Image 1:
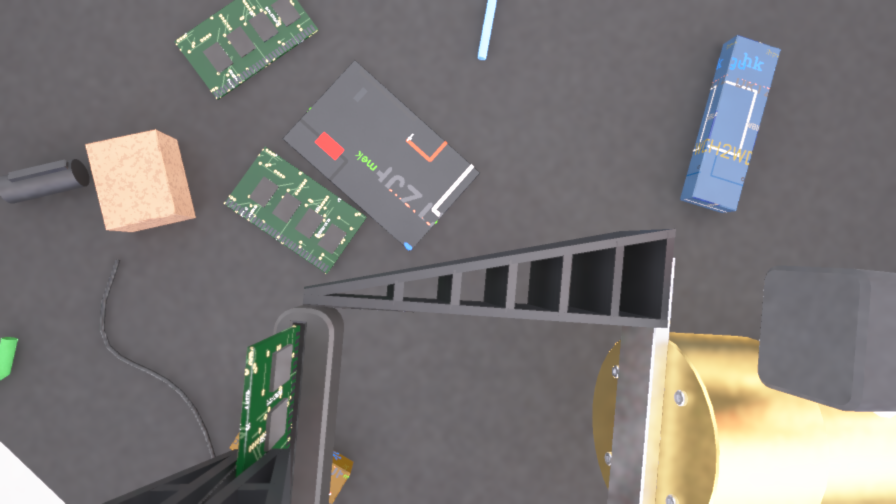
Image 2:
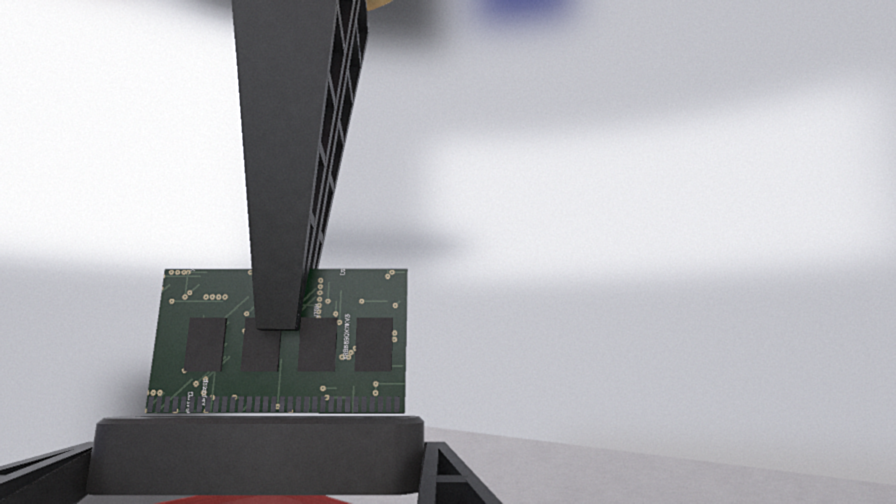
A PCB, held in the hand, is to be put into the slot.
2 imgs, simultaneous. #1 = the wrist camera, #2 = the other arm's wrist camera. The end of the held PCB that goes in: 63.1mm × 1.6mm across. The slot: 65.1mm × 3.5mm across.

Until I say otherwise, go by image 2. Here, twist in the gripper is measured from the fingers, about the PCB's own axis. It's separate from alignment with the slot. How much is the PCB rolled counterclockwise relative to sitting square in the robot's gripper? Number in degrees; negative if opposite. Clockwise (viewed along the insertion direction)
-5
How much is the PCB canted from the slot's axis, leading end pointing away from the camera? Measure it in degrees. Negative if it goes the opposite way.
0
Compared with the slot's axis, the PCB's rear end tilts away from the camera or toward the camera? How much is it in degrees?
0°
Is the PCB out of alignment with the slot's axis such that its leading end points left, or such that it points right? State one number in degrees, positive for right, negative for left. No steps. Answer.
0
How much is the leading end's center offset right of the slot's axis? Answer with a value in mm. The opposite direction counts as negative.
0
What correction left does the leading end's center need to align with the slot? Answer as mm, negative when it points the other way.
0
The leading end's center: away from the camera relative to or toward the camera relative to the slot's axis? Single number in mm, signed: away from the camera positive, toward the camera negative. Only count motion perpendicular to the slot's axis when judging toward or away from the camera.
0
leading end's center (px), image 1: (287, 438)
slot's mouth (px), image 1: (288, 439)
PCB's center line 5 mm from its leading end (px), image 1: (282, 444)
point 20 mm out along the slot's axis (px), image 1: (263, 467)
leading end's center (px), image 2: (275, 413)
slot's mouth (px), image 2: (273, 416)
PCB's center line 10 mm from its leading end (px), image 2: (279, 371)
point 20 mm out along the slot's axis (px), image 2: (280, 333)
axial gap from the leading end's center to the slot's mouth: 1 mm
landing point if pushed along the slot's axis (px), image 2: (275, 416)
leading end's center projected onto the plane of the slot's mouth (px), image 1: (288, 437)
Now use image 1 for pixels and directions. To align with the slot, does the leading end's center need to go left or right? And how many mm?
0 mm
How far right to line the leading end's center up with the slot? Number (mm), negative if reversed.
0
